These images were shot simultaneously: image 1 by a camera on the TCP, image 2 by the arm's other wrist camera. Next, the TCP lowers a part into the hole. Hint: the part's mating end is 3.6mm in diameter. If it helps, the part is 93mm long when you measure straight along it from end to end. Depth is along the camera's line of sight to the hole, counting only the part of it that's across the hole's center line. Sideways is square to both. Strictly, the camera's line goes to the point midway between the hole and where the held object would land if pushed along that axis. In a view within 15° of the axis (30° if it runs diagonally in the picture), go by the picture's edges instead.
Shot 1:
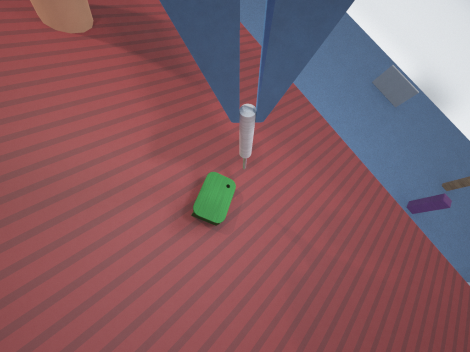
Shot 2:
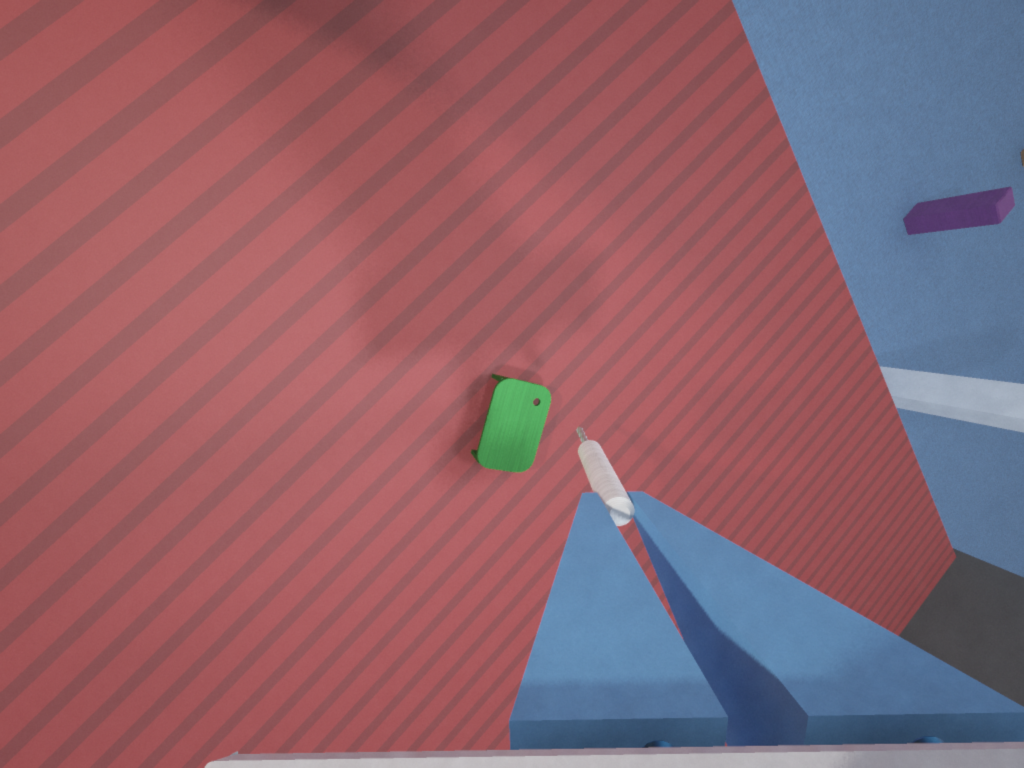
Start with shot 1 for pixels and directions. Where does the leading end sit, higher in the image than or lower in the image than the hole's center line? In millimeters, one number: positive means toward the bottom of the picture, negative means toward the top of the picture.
1

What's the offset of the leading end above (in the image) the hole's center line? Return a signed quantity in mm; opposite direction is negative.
-1

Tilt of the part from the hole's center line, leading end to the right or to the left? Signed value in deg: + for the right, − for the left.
21.1
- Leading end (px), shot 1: (244,169)
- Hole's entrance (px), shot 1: (228,186)
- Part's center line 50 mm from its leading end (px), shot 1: (245,144)
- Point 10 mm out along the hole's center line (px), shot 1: (230,183)
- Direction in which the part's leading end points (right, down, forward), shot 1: [0.02, 0.39, 0.92]
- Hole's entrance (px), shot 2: (536,402)
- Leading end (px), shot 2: (578,426)
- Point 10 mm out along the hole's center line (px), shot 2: (542,405)
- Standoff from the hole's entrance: 59 mm
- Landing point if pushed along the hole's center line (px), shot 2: (536,403)
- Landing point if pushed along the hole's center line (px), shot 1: (227,186)

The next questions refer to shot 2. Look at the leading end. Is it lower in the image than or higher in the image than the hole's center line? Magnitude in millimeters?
Lower, 1 mm

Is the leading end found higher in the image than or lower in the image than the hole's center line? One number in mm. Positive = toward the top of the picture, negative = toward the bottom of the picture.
-1
